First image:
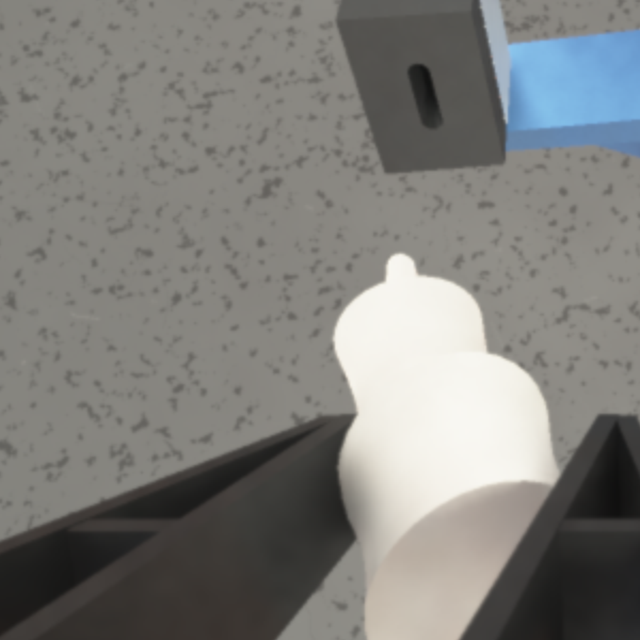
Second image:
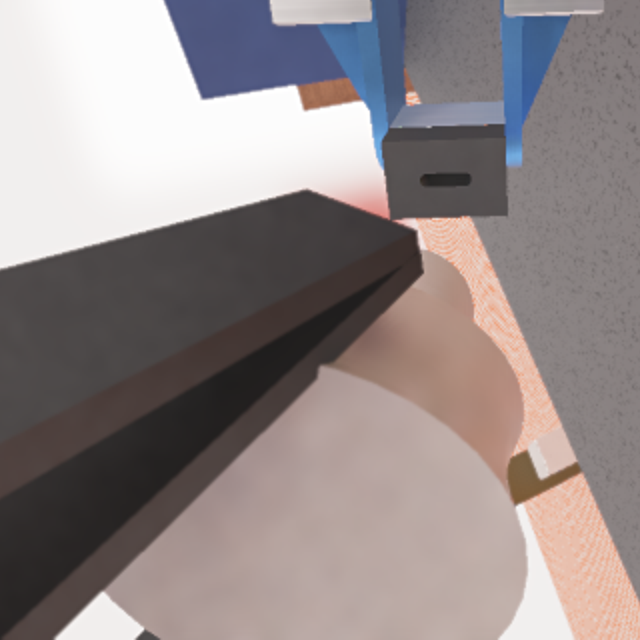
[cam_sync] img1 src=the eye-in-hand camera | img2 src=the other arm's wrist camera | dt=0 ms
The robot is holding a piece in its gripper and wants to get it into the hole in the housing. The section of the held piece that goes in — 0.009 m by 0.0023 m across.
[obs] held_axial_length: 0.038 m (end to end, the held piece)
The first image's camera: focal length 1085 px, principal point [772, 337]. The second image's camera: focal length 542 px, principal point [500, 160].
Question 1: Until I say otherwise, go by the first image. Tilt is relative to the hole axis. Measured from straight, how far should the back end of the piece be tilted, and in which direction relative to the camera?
7.1°, away from the camera

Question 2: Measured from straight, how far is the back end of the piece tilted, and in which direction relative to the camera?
7.1°, toward the camera

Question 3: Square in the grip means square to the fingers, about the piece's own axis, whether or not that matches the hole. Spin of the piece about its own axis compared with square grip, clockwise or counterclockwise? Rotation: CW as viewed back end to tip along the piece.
Clockwise

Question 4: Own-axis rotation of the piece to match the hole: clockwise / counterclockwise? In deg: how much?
Counterclockwise, 18.0°

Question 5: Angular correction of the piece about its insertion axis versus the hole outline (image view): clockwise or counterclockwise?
counterclockwise

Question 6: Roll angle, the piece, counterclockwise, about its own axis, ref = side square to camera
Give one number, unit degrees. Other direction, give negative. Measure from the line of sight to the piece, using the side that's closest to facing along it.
-16.2

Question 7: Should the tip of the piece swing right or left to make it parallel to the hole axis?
Right

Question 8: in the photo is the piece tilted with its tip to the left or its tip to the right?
left
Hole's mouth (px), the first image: [425, 97]
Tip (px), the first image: [396, 287]
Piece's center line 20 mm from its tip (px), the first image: [437, 427]
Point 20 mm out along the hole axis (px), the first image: [409, 201]
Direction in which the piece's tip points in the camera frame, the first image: [-0.40, -0.64, 0.65]
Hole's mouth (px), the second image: [446, 180]
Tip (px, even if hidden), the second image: [422, 288]
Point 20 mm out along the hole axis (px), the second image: [434, 234]
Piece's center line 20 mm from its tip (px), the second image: [380, 364]
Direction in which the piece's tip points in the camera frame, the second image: [0.03, -0.08, 1.00]
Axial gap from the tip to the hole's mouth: 0.0334 m
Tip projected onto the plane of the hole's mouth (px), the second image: [446, 180]
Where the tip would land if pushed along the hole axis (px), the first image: [425, 97]
